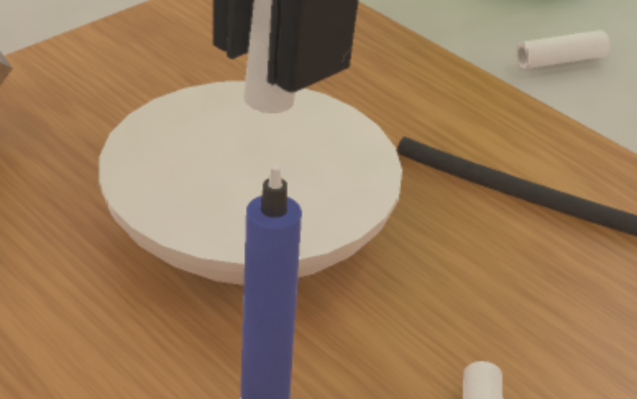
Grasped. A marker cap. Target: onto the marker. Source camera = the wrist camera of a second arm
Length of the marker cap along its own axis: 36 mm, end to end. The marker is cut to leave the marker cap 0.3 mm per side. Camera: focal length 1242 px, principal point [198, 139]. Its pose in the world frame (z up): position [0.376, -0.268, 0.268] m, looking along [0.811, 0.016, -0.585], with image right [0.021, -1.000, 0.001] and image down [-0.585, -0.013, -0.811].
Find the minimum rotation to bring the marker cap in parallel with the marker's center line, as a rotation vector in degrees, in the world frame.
[-4, -3, 0]

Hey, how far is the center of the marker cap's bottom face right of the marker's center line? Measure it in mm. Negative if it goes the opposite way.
-2.3

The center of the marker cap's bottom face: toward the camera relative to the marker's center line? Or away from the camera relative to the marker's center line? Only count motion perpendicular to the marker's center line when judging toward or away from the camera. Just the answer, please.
Toward

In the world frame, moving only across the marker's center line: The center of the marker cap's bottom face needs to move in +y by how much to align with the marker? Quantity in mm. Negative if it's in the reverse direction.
-3.2

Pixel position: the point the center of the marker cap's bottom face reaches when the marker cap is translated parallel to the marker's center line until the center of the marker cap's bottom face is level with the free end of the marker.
[264, 209]

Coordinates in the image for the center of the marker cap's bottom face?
[268, 100]

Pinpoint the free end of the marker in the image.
[276, 167]

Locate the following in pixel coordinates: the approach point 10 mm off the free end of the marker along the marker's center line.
[277, 133]

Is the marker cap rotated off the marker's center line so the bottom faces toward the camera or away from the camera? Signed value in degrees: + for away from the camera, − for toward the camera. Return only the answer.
-3.5

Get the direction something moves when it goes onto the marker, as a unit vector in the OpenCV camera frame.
[0.00, 0.81, 0.59]

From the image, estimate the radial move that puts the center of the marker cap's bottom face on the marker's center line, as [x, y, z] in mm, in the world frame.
[15.6, -3.2, 0.0]

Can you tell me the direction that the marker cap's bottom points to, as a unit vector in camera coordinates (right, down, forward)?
[-0.08, 0.84, 0.54]

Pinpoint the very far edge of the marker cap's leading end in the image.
[269, 88]

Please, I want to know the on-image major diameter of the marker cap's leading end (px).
51

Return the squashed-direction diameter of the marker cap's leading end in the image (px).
26

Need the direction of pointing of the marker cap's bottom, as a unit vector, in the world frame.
[-0.06, 0.08, -1.00]

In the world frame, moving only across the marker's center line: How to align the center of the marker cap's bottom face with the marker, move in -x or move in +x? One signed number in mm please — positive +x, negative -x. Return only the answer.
+15.6
